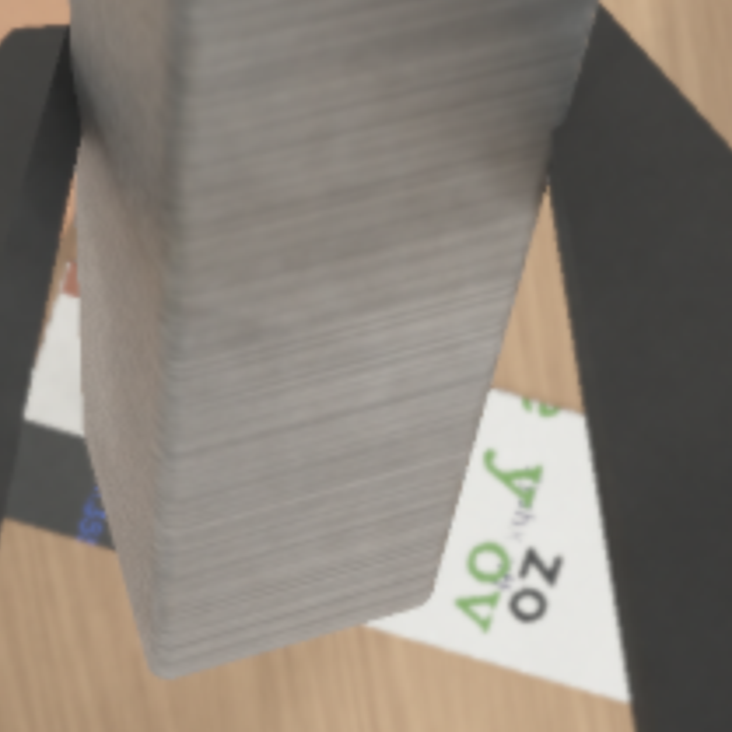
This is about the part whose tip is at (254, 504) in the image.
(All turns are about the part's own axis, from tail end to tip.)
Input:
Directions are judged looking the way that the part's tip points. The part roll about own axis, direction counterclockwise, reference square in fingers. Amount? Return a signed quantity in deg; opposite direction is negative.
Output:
16
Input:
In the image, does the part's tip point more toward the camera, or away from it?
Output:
Away
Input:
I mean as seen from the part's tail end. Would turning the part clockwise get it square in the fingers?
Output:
Yes
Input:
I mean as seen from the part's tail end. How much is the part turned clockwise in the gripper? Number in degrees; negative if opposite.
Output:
-16
